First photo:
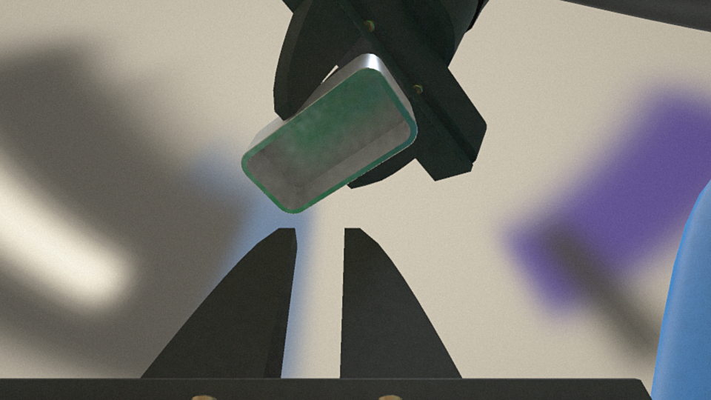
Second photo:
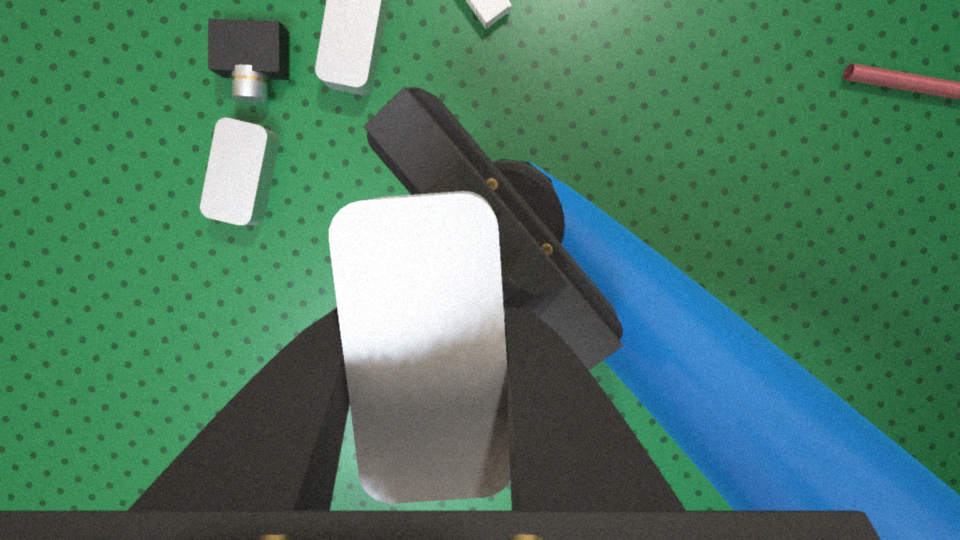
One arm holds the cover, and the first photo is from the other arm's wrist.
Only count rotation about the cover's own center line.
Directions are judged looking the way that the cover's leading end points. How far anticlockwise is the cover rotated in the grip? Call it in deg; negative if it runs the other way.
4
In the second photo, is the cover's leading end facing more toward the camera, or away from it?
Away
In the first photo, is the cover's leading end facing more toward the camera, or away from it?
Toward
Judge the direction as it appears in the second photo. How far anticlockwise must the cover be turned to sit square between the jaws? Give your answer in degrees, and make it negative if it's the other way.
-4
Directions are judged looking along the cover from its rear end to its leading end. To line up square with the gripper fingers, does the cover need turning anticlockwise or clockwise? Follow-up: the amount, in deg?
Clockwise, 4 degrees
